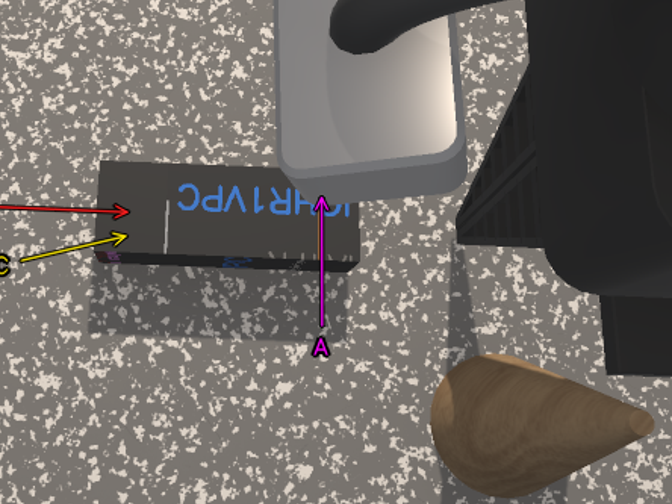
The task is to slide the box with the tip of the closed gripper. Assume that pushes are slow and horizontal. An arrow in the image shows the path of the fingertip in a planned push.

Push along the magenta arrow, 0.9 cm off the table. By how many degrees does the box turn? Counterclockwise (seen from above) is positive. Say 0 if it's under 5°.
32
